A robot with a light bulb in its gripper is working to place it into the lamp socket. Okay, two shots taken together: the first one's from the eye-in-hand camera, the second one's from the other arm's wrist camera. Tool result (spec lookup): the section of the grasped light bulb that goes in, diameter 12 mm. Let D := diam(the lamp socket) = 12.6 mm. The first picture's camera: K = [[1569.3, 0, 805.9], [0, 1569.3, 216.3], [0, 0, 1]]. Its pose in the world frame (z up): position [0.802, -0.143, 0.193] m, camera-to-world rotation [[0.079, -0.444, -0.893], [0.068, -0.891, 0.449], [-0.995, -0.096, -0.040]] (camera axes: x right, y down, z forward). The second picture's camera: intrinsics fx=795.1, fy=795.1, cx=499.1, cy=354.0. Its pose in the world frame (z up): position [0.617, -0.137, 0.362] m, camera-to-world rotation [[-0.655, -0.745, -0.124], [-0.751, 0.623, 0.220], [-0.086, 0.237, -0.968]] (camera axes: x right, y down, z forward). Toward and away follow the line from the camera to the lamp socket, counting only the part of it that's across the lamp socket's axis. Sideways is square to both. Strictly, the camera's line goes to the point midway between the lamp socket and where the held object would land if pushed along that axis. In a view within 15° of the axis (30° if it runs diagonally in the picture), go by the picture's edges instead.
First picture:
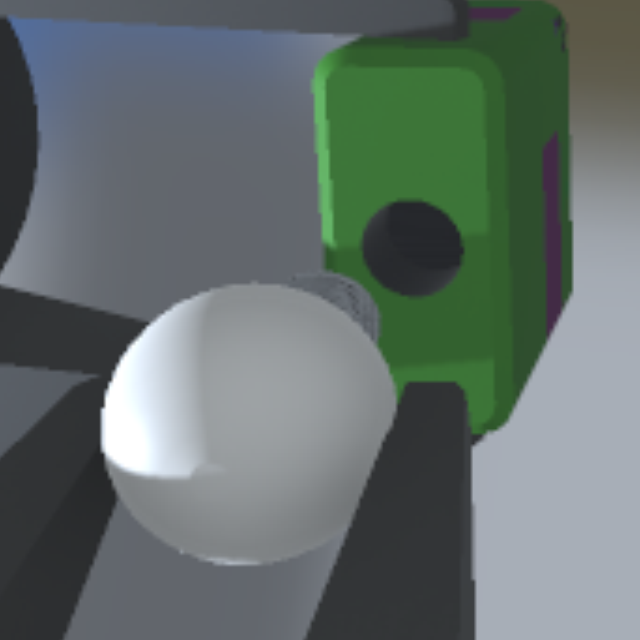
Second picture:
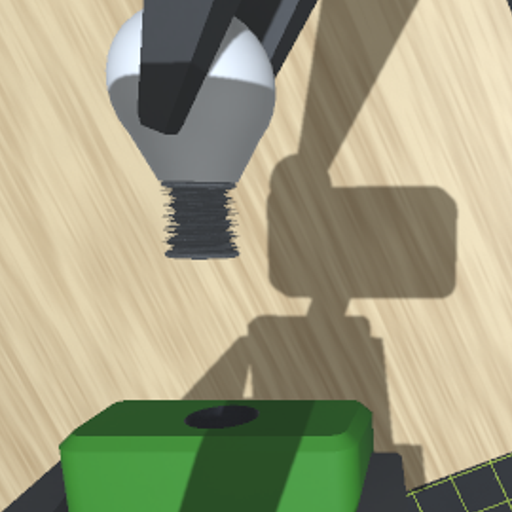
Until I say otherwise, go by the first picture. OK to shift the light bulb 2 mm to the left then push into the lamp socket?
Not yet. That move goes the wrong way. Tilt the light bulb's rear end 3.3 deg to the left, pivoting on its leading end. Shift the light bulb 2 mm to the right. Then push it straight in.
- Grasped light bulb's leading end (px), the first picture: [326, 321]
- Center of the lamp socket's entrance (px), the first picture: [412, 248]
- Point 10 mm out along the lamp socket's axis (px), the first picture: [391, 271]
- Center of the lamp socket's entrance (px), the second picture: [222, 416]
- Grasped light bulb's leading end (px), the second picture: [202, 256]
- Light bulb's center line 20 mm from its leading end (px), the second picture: [196, 130]
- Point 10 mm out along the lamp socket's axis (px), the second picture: [217, 361]
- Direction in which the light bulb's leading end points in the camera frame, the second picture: [-0.02, 0.98, 0.20]
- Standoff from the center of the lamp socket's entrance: 29 mm
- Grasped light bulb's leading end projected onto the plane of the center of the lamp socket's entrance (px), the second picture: [218, 420]
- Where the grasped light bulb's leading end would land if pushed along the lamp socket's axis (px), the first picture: [395, 249]
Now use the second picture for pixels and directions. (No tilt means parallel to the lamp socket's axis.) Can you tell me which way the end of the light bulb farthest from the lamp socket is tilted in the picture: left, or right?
Right
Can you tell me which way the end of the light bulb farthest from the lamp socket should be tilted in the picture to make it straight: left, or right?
Left
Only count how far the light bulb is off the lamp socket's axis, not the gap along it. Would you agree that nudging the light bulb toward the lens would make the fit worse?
Yes
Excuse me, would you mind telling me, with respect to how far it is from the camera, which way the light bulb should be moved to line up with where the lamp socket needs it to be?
Farther from the camera
